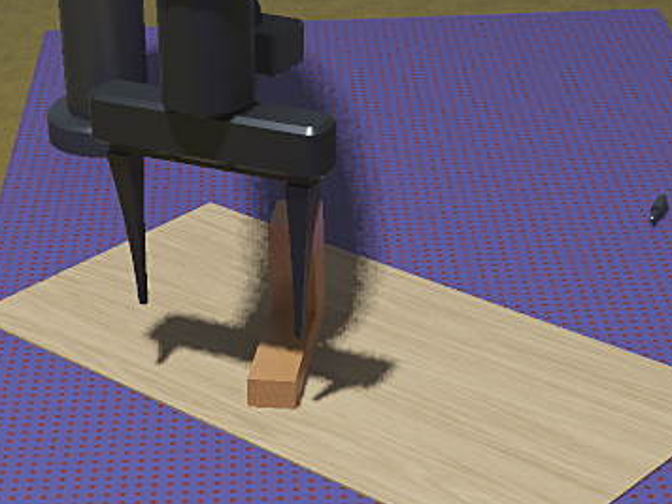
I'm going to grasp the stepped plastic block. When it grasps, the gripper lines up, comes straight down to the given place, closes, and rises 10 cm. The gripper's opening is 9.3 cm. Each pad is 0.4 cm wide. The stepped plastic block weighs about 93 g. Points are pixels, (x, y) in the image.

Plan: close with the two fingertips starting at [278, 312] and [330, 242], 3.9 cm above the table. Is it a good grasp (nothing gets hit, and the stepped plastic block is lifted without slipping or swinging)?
Yes
